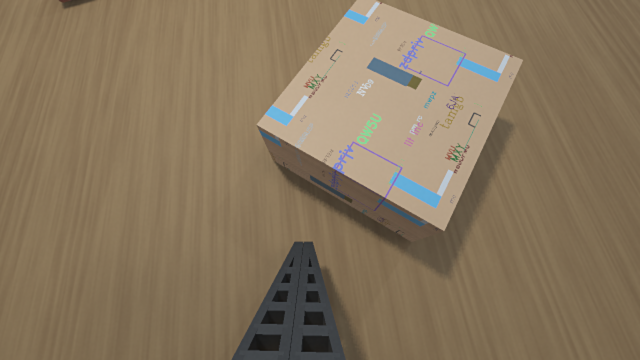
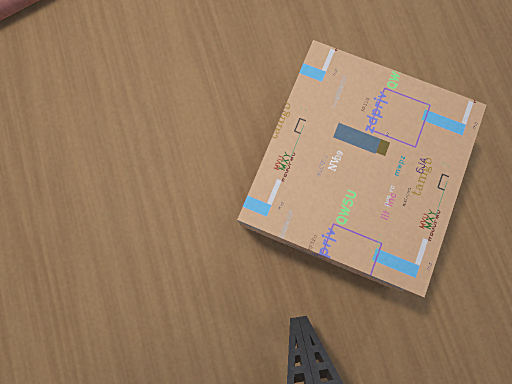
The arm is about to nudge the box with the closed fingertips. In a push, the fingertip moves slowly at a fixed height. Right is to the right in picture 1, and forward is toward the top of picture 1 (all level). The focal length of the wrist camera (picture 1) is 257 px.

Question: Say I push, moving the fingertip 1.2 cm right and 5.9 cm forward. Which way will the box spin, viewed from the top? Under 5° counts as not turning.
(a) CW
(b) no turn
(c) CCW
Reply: a

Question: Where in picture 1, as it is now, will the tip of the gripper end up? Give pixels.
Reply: [327, 136]

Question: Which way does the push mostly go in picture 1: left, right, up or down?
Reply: up

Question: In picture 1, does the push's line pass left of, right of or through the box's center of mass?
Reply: Left of it

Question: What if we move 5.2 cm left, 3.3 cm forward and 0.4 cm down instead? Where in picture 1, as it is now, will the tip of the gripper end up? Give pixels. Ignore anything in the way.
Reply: [209, 184]
